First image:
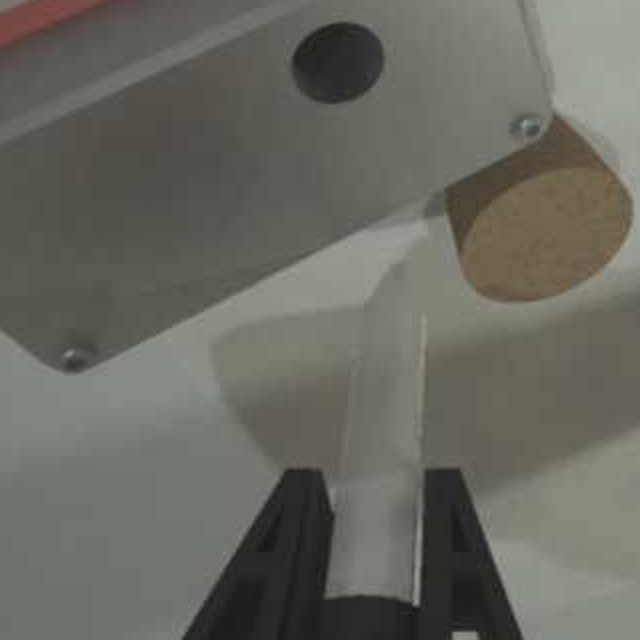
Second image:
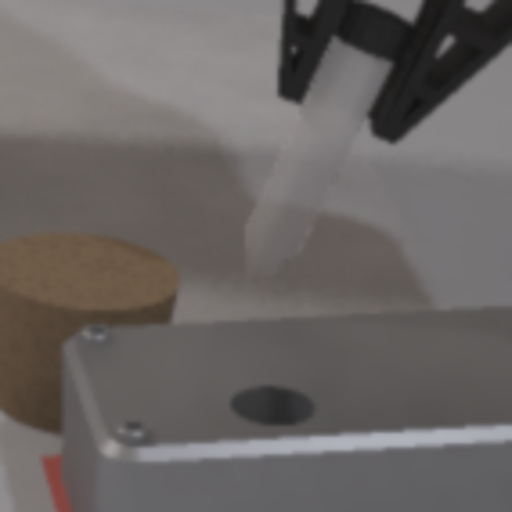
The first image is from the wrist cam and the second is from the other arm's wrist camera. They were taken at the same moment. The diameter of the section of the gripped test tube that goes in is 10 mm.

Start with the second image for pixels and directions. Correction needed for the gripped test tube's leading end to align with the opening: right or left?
right
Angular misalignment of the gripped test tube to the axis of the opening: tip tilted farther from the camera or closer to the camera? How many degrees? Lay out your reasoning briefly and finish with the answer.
If it were straight, the gripped test tube would be seen about 66° from end-on
It's seen about 72° from end-on
Its tail end leans 72 - 66 = 6° farther from the camera, so its tip points closer to the camera
Answer: closer, 6 degrees
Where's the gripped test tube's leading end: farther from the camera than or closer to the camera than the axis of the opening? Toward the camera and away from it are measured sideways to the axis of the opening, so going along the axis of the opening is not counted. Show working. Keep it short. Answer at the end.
The second image: tip at [253, 281], opening at [272, 405]
The first image: tip at [397, 267], opening at [339, 64]
Let g be the gap along the axis, d the offset away from the second image's camera, and s the offset to the right in the second image
s ≈ -4.4 mm
In the second image it looks 21.0 mm out along the axis: 0.88 g + 0.47 d = 21.0
In the first image it looks 34.5 mm out along the axis: 0.54 g + 0.82 d - 0.18 s = 34.5
Solving: g = 2.9 mm, d = 39.2 mm
Answer: farther
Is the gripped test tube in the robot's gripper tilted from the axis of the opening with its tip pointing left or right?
left
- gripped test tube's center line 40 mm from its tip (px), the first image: [371, 564]
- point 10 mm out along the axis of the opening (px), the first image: [355, 104]
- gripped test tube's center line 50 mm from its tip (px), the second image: [380, 15]
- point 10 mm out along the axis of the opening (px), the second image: [276, 347]
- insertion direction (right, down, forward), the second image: [0.02, 0.91, 0.42]
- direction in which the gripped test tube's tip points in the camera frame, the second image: [-0.35, 0.86, 0.37]
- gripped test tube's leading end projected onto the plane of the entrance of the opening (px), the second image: [252, 299]
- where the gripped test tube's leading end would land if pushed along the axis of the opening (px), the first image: [391, 252]
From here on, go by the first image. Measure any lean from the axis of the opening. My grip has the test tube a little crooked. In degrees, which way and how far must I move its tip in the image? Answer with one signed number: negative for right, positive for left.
21°
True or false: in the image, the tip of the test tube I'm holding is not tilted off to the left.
True
